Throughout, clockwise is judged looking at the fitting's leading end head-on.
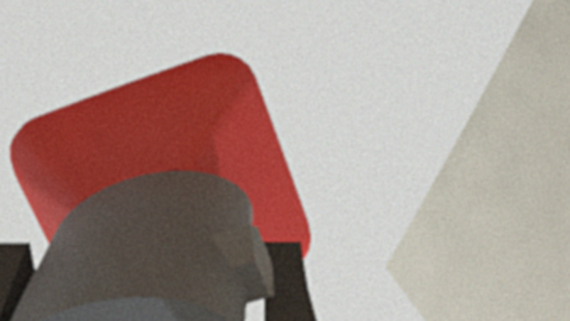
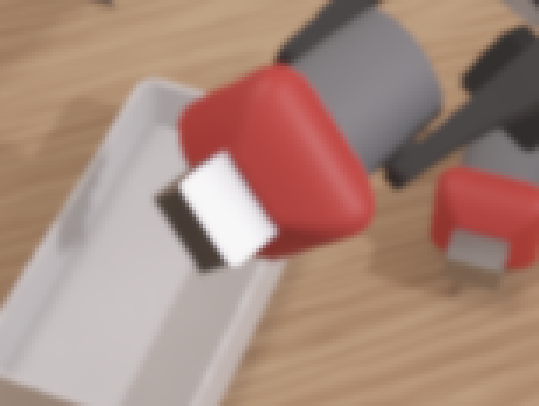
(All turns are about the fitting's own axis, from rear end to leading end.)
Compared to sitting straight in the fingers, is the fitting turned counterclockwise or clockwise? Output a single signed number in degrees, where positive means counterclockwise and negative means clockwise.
-19.1

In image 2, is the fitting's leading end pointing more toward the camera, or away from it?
toward

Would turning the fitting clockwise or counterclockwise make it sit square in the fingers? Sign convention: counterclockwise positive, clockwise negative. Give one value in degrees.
19.1
